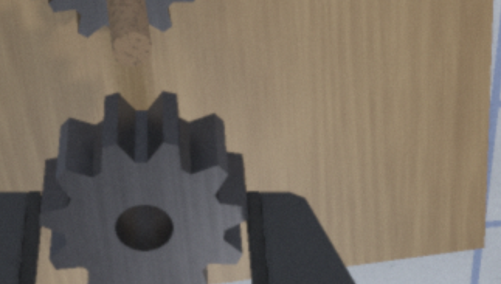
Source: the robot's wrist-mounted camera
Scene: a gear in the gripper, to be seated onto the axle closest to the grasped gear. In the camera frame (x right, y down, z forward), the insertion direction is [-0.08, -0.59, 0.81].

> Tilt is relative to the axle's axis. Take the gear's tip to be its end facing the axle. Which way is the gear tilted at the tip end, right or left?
Right
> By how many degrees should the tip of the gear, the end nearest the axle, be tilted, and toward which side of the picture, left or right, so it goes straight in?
4° to the left
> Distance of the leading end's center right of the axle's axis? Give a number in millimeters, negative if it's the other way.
-1
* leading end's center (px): (144, 174)
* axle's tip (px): (132, 49)
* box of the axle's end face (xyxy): [112, 32, 152, 67]
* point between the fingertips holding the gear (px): (144, 202)
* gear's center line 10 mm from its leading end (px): (144, 220)
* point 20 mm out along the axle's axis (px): (141, 123)
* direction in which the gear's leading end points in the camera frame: [0.00, -0.59, 0.81]
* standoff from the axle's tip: 32 mm
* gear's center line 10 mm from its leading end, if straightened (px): (150, 219)
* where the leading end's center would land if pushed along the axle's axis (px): (128, 51)
